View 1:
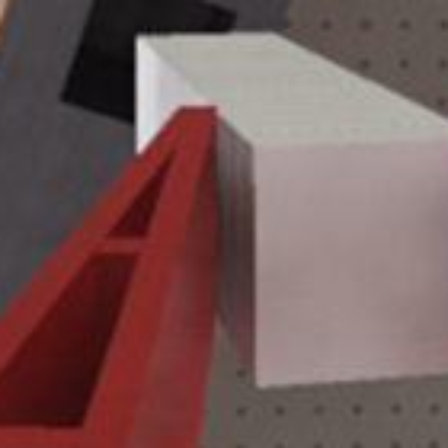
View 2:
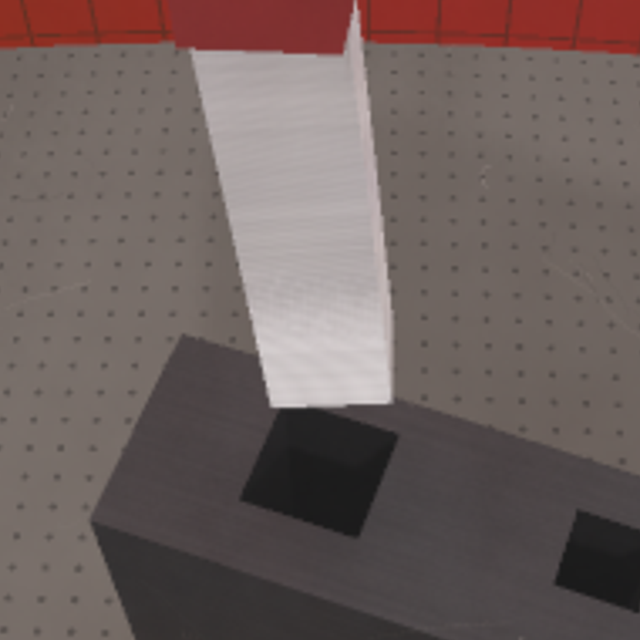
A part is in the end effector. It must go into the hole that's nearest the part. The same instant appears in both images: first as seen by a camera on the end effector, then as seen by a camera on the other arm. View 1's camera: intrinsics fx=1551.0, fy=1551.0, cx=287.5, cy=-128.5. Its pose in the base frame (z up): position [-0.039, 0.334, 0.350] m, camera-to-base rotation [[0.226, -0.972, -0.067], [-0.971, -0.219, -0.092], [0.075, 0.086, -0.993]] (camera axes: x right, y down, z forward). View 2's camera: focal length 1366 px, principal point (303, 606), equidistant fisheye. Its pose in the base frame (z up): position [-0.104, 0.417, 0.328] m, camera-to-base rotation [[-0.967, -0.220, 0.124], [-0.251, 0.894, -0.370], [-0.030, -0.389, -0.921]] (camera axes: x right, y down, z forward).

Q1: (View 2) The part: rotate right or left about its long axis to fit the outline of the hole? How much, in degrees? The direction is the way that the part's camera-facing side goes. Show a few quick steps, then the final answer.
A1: Across its tip, its midline runs from (274, 362) to (391, 357)
Matched to the hole, that would run from (278, 347) to (388, 372)
So it's rolled about 19° right
Answer: 19° left
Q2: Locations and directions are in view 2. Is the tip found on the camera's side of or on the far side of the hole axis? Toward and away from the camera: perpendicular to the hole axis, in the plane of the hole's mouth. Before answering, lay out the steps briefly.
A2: Tip at (333, 359), hole at (320, 466)
Gap along the axis ≈ 17.4 mm
Pushed straight in, it lands at (334, 425)
Its miss has a component of 40.3 px away from the camera
Scale that way ≈ 6.09 px/mm
Offset = 40.3 / 6.09 = 6.6 mm
Answer: Far side
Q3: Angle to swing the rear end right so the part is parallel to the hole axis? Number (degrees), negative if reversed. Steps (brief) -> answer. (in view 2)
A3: Tip at (333, 359)
50 mm back along its center line: (283, 58)
If it were straight, that would be at (327, 95)
The difference has a component of 43.1 px left
At about 9.65 px/mm, that's 43.1 / 9.65 = 4.5 mm
Its rear end leans asin(4.5 / 50) = 5° that way, so its tip points right
Answer: +5
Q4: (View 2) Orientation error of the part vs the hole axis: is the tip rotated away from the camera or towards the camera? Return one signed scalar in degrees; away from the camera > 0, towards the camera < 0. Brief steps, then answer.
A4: If it were straight, the part would be seen about 33° from end-on
It's seen about 41° from end-on
Its rear end leans 41 - 33 = 8° away from the camera, so its tip points towards the camera
Answer: -8
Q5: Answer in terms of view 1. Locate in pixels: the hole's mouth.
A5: (148, 56)
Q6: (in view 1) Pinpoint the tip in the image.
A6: (205, 103)
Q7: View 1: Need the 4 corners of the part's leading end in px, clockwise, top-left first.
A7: (136, 36), (272, 33), (273, 168), (138, 175)
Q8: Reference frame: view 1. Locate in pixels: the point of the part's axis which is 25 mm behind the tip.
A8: (242, 138)
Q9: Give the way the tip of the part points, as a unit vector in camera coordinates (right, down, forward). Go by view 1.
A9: [-0.20, 0.01, 0.98]
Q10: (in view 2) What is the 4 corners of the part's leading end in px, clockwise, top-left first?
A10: (277, 319), (391, 313), (391, 403), (271, 408)
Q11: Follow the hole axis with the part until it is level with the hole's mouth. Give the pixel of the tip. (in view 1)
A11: (202, 70)
